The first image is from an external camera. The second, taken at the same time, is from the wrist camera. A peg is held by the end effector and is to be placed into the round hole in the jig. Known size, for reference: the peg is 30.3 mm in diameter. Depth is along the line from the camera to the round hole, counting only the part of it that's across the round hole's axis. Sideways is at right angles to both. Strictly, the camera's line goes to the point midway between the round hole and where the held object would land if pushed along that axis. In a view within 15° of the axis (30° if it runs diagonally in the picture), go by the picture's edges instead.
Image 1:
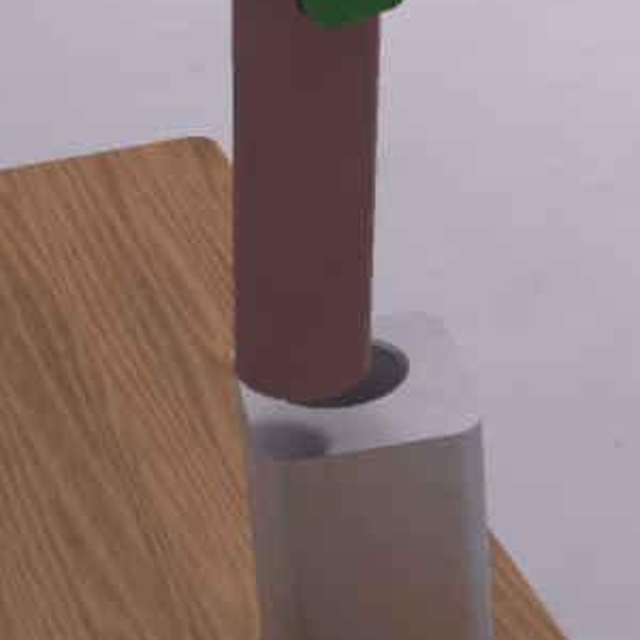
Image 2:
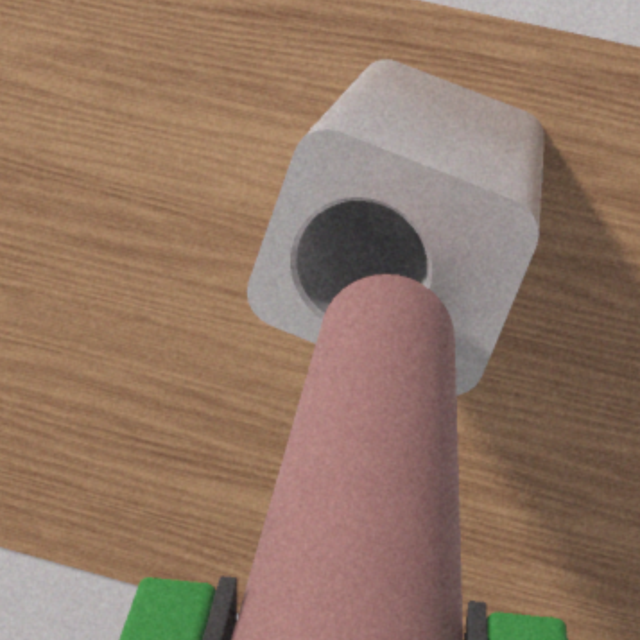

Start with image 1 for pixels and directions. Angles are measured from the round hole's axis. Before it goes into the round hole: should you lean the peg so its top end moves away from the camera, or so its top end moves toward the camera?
away
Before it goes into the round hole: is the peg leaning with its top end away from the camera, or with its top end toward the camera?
toward
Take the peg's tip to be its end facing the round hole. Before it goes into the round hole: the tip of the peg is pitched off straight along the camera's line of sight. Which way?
Away from the lens
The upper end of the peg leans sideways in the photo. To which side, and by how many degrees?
Right, 5°
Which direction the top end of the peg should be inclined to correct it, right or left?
It should be inclined to the left.
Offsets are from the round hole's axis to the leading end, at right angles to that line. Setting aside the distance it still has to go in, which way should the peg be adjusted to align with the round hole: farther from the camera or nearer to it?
Farther
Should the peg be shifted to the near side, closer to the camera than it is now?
No
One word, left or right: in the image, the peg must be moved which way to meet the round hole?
right
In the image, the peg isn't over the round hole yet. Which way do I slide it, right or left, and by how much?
Right, 8 mm
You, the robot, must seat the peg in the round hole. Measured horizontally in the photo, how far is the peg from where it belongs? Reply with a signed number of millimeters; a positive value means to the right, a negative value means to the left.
-8 mm
